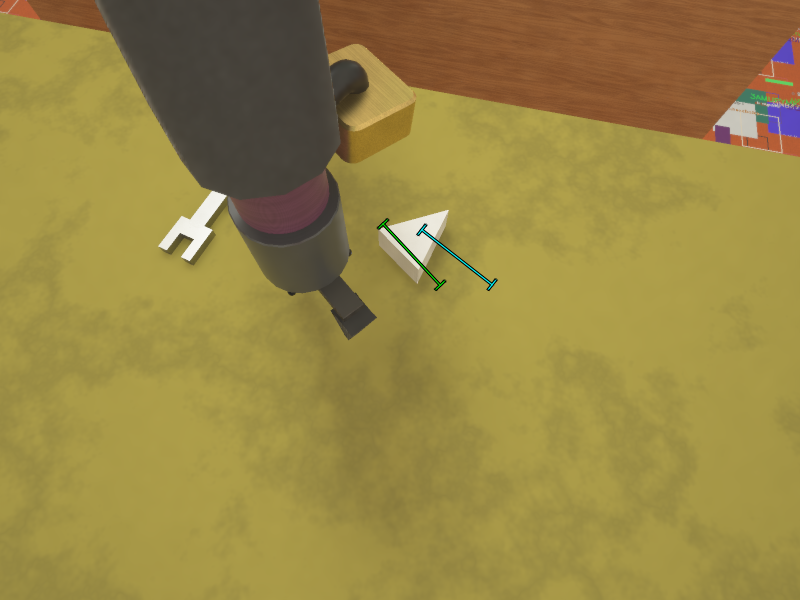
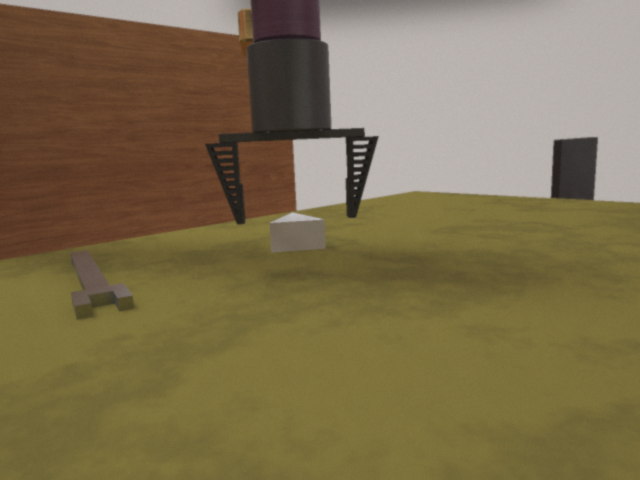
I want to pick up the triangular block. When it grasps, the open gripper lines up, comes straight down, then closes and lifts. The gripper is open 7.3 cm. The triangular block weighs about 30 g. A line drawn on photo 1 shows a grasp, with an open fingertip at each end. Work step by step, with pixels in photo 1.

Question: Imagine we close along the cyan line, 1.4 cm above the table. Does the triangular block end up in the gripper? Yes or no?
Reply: Open fingertips: [421, 229] and [492, 284]
Way in: a finger hits the triangular block at [425, 219].
Answer: No
